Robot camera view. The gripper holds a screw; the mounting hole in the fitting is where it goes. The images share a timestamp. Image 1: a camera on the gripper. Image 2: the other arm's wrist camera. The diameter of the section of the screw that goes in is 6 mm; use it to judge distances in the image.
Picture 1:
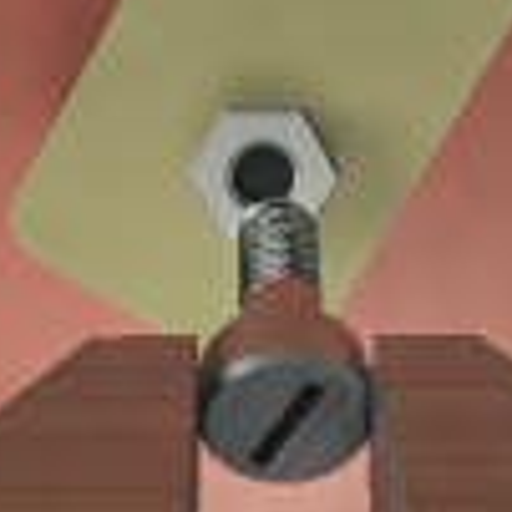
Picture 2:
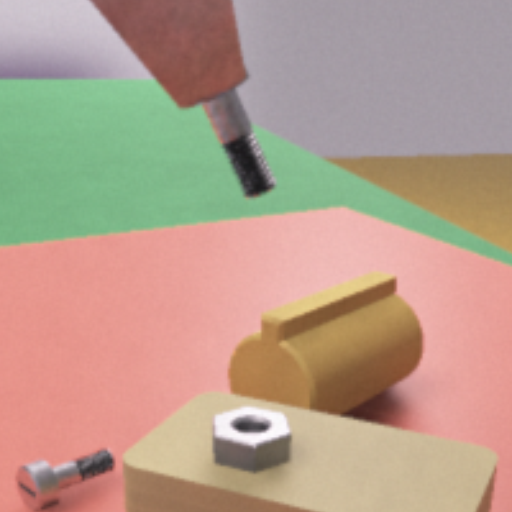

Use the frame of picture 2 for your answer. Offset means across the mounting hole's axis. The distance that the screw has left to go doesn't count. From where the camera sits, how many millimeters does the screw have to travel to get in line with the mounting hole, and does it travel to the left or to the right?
0.9 mm, to the left
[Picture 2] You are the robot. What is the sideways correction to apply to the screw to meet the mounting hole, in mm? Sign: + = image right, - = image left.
-0.9 mm
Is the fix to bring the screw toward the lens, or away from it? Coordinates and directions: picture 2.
Away from the lens, 2.8 mm.
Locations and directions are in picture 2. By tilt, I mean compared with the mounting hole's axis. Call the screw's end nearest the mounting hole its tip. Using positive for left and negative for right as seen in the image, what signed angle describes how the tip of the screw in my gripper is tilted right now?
-25°
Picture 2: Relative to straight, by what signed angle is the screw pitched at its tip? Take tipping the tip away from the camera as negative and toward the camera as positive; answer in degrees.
-6°
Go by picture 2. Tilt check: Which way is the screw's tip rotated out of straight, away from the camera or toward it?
The tip is rotated 6° away from the camera.
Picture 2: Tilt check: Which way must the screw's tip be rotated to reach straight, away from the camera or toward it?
The tip must be rotated 6° toward the camera.
